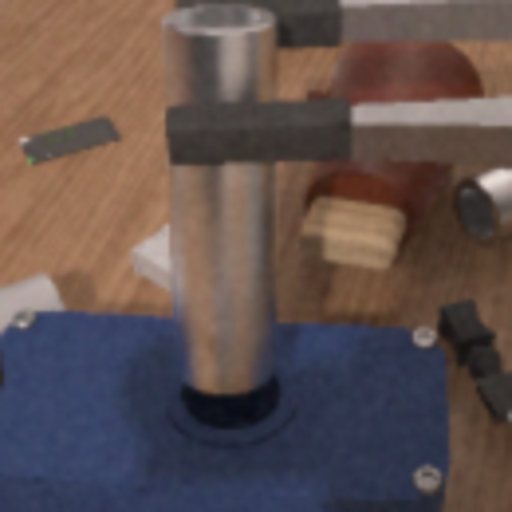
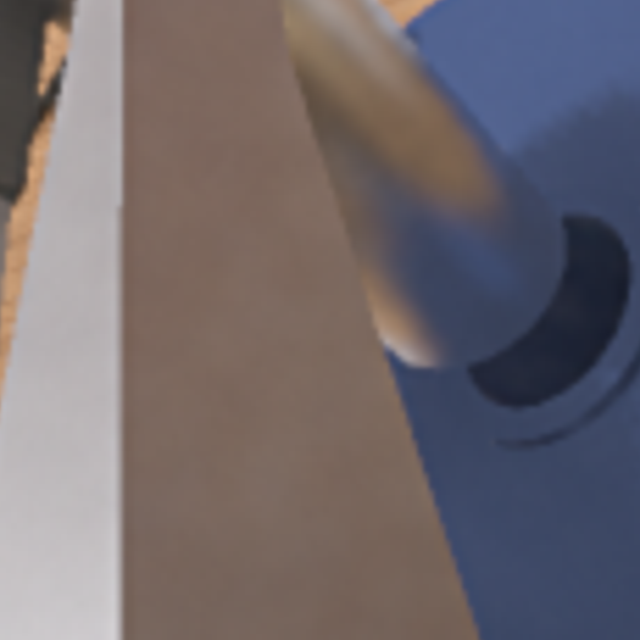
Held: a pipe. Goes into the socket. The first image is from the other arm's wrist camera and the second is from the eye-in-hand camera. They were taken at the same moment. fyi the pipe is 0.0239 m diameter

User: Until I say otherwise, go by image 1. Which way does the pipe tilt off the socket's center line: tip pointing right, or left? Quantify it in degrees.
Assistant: 2° left
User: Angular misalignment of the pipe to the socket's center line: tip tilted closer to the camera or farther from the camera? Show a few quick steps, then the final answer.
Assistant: If it were straight, the pipe would be seen about 45° from end-on
It's seen about 58° from end-on
Its rear end leans 58 - 45 = 13° farther from the camera, so its tip points closer to the camera
=> Closer
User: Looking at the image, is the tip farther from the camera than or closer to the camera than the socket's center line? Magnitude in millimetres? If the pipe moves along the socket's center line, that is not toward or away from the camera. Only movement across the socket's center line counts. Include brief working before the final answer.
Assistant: Image 1: tip at (226, 365), socket at (231, 392)
Image 2: tip at (469, 275), socket at (545, 309)
Let g be the gap along the axis, d the offset away from image 1's camera, and s the offset to the right in image 1
s ≈ -0.7 mm
In image 1 it looks 6.3 mm out along the axis: 0.68 g + 0.73 d = 6.3
In image 2 it looks 9.3 mm out along the axis: 0.75 g - 0.34 d - 0.57 s = 9.3
Solving: g = 11.1 mm, d = -1.7 mm
=> 1.7 mm closer
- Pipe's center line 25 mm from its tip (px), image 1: (224, 271)
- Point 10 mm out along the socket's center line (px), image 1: (229, 363)
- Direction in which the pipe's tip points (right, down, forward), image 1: [0.00, 0.92, 0.39]
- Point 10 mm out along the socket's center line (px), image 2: (488, 275)
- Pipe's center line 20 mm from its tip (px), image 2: (378, 179)
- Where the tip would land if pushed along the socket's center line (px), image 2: (532, 313)
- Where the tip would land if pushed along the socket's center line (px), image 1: (228, 397)
